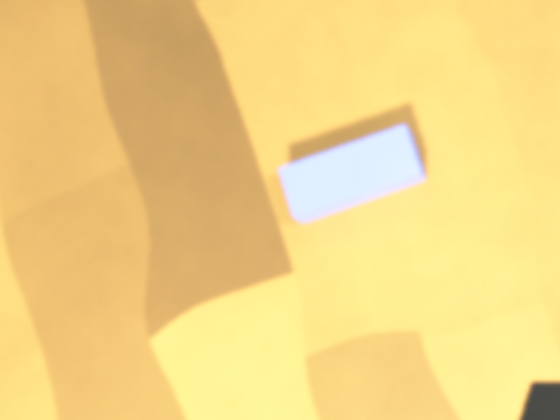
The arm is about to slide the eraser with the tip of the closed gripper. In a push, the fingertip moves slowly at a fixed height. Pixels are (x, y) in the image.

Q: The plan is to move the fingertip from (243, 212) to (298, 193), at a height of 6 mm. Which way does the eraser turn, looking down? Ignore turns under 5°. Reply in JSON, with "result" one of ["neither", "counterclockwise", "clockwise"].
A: {"result": "neither"}
